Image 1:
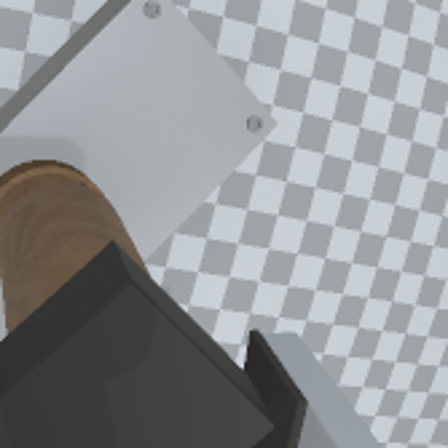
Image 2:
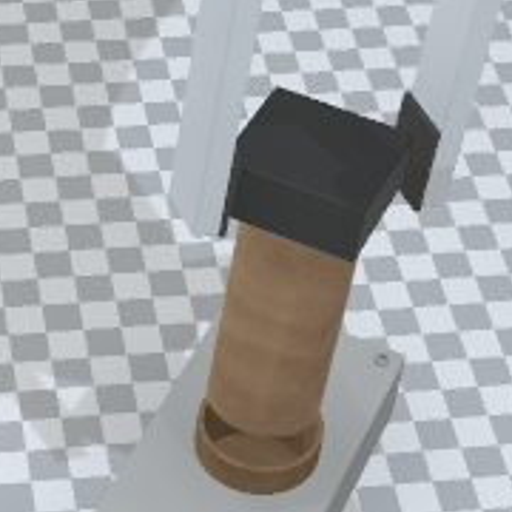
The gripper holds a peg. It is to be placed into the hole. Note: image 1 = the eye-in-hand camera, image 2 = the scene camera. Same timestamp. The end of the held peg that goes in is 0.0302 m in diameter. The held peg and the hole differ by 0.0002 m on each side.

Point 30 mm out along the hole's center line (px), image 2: (273, 345)
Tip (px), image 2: (262, 402)
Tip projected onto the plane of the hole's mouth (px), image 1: (53, 228)
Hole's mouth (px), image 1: (48, 232)
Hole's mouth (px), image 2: (260, 422)
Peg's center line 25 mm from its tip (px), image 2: (278, 330)
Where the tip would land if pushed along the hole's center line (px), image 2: (258, 426)
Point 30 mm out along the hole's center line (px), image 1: (73, 270)
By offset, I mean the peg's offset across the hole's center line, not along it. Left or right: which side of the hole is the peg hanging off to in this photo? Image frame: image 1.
right
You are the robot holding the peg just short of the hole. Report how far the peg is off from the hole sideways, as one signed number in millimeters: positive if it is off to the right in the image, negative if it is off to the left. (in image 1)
+1.1 mm
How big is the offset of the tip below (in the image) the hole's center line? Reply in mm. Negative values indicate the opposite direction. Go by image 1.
-0.9
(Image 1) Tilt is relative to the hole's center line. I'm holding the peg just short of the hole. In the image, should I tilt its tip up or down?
Down
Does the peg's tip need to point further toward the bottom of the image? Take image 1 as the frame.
Yes
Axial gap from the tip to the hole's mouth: 9.5 mm
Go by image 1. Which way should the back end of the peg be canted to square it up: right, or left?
It should be canted right.
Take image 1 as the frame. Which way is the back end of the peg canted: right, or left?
It's canted left.
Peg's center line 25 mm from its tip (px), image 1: (73, 280)
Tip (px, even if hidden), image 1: (60, 239)
